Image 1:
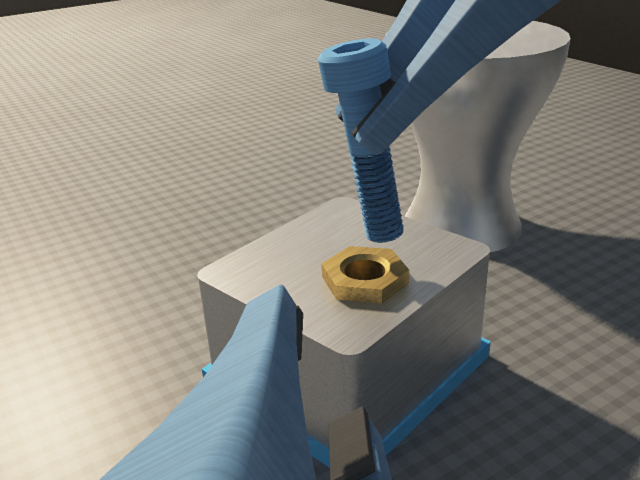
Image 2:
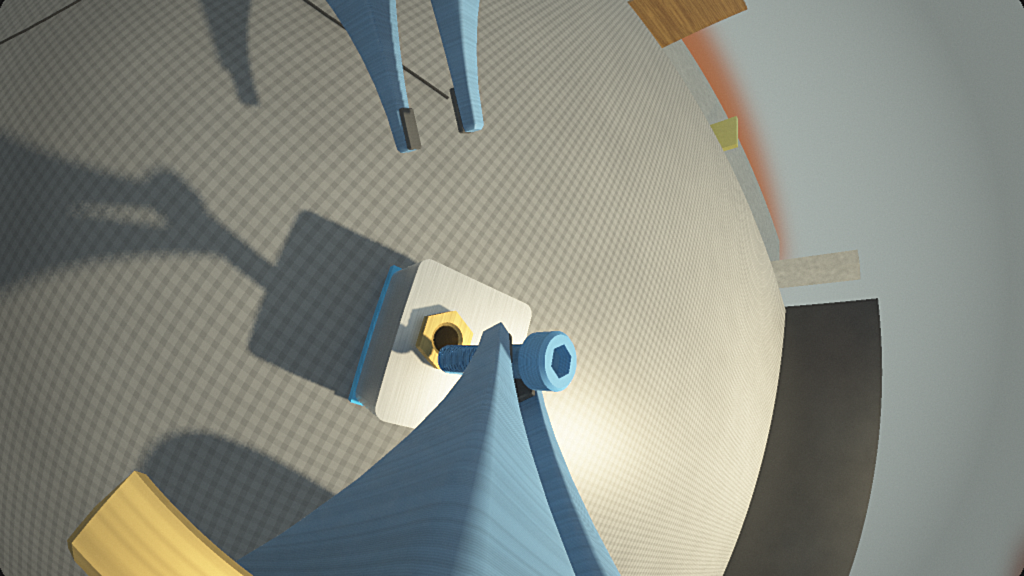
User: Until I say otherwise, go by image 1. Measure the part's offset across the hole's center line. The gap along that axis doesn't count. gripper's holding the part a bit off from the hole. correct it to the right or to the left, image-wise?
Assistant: to the left
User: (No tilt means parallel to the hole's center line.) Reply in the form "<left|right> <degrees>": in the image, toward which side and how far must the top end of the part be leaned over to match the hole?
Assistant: right 9
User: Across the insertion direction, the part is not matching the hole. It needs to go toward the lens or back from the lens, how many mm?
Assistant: Toward the lens, 6.2 mm.
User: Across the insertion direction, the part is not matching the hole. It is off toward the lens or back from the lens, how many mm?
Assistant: Back from the lens, 6.2 mm.
